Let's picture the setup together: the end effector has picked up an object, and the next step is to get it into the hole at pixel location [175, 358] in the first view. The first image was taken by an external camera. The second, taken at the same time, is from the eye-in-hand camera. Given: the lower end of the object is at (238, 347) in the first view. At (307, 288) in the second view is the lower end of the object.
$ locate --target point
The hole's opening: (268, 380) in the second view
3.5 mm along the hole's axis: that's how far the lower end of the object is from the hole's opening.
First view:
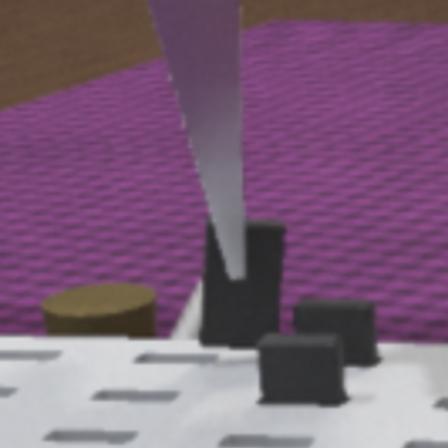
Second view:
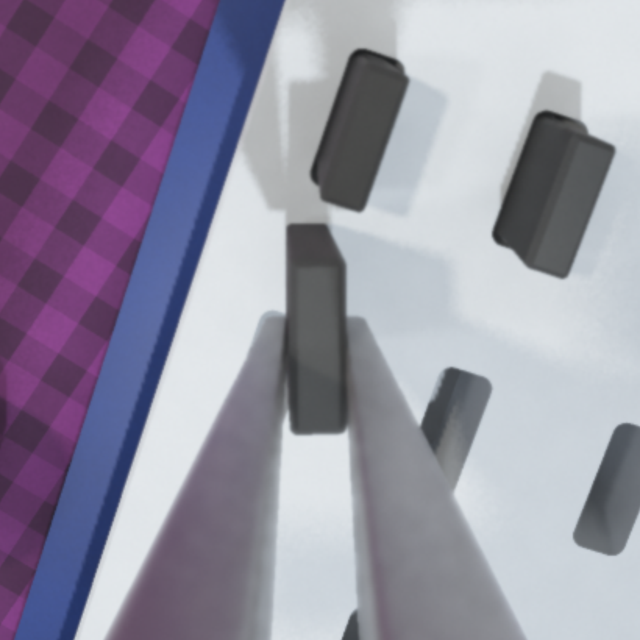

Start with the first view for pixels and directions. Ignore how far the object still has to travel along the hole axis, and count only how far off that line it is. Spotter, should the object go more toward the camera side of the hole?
No
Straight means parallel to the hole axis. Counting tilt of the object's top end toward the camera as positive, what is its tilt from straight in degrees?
2°
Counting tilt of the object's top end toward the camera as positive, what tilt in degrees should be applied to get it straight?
-2°
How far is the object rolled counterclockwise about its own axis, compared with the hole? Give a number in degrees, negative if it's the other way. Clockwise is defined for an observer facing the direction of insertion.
19
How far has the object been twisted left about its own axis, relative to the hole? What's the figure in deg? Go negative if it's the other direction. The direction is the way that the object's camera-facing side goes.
-19
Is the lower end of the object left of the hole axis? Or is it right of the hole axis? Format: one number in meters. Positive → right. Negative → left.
0.016
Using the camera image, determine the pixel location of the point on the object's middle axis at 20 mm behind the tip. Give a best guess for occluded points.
(242, 269)
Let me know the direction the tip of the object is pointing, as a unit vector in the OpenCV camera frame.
[-0.06, 0.97, 0.24]
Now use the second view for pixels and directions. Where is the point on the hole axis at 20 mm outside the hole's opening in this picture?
(262, 449)
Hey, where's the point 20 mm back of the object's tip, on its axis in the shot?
(313, 321)
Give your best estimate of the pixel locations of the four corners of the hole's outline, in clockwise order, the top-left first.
(263, 306), (318, 323), (273, 452), (219, 435)
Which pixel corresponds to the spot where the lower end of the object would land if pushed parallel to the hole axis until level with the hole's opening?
(306, 280)
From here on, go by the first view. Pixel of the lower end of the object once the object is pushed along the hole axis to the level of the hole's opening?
(239, 360)
